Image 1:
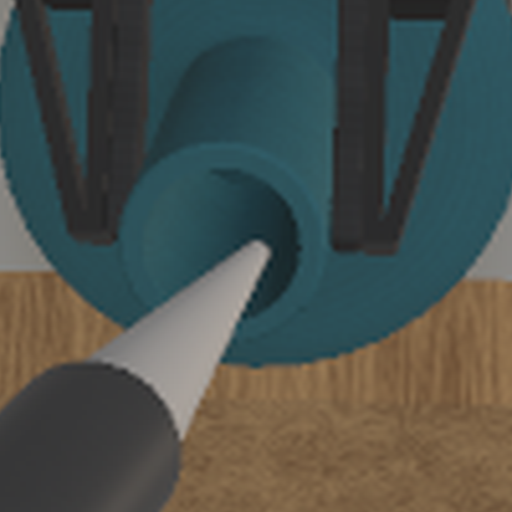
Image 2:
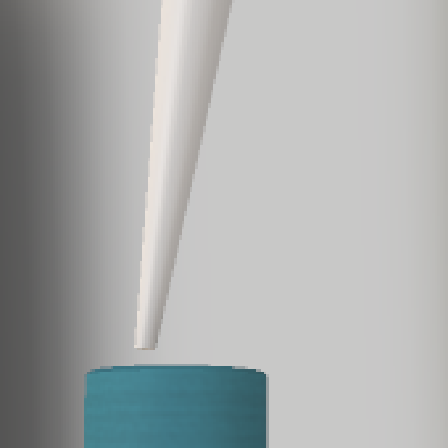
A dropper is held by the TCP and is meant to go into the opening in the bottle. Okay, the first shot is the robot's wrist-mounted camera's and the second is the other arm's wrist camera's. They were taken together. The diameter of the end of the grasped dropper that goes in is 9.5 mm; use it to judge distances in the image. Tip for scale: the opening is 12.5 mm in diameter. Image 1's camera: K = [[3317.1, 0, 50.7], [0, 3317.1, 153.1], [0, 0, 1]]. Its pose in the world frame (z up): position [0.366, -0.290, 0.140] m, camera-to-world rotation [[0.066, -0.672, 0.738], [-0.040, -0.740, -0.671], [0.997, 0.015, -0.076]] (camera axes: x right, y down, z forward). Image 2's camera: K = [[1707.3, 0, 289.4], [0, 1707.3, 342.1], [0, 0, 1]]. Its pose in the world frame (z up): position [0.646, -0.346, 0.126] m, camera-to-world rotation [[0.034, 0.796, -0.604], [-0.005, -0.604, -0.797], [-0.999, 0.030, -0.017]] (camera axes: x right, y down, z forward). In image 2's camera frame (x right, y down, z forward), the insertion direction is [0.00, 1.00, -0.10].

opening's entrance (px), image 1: [221, 245]
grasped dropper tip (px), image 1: [256, 252]
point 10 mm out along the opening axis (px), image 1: [213, 273]
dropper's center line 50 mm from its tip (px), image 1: [111, 426]
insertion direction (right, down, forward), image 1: [0.11, -0.19, 0.98]
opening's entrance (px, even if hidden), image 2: [176, 372]
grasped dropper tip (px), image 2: [145, 349]
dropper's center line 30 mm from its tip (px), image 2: [192, 29]
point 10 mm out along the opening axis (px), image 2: [177, 262]
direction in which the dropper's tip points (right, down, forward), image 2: [-0.14, 0.98, -0.11]
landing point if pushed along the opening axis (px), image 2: [145, 372]
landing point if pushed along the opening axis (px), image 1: [257, 247]

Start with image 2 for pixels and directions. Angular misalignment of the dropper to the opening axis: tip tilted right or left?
left

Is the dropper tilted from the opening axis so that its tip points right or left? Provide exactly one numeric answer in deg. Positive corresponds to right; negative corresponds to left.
-8

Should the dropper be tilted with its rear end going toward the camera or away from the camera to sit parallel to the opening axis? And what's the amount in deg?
0°

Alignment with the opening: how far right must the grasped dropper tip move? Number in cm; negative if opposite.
0.3

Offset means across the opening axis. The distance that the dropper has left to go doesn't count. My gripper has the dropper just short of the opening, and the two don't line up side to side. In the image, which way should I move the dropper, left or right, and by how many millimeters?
Right, 3 mm

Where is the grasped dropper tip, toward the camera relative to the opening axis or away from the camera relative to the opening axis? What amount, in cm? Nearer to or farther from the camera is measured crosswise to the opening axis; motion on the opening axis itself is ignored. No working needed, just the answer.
0.0 cm

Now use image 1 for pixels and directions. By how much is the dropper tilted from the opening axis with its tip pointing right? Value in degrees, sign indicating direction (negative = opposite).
8
